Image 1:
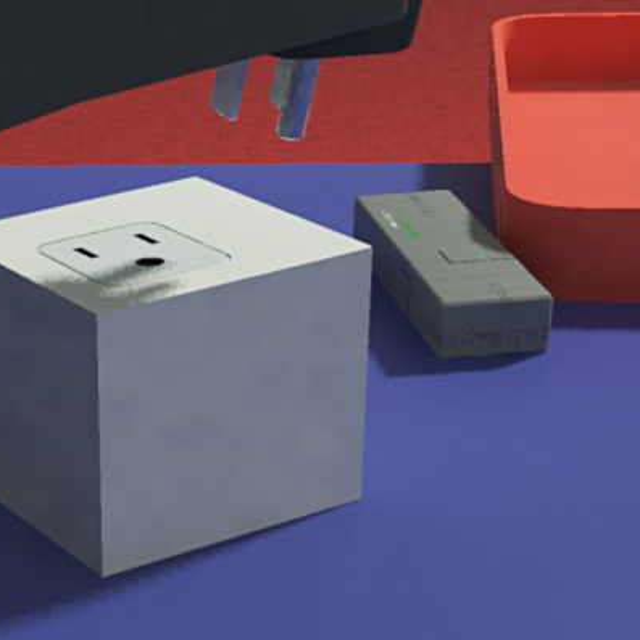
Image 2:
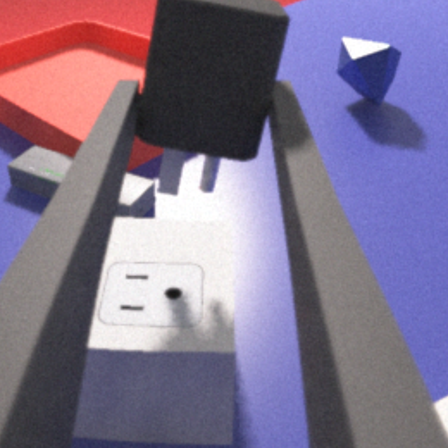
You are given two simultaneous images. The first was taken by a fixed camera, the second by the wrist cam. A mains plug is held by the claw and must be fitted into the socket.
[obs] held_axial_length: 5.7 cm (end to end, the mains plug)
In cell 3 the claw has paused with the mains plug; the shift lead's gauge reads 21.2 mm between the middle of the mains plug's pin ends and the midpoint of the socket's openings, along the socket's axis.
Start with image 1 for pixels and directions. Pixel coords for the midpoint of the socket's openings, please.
[131, 253]
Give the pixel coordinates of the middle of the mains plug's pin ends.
[269, 122]
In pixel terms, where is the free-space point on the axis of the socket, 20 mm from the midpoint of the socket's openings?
[130, 141]
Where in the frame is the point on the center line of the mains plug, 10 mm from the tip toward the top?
[282, 67]
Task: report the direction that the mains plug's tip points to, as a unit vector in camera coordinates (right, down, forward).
[-0.12, 0.81, 0.57]
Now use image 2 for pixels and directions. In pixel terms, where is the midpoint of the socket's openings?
[152, 292]
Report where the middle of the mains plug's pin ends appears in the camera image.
[186, 187]
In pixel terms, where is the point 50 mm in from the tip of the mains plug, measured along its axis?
[219, 21]
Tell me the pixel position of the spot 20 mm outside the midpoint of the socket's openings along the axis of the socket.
[147, 238]
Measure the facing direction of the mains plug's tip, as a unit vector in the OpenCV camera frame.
[-0.20, 0.93, 0.32]
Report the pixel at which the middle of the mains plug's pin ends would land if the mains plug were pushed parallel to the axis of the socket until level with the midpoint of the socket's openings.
[188, 243]
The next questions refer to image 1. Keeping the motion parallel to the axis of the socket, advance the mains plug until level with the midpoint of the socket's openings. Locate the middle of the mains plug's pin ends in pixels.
[266, 240]
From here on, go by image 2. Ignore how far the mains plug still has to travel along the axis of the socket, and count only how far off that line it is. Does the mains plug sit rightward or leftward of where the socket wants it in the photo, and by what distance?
Rightward, 11.5 mm
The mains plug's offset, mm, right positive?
11.5 mm
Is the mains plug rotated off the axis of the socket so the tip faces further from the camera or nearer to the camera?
nearer
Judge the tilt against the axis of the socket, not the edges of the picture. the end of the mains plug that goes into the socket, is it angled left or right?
left
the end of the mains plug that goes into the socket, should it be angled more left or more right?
right
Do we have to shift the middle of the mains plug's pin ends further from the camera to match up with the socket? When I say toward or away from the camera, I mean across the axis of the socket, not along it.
no
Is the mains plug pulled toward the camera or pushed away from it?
pushed
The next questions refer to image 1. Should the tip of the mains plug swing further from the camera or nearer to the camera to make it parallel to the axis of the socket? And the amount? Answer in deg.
nearer, 5.8°
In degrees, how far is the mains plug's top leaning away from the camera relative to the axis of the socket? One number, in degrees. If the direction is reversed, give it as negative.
-5.8
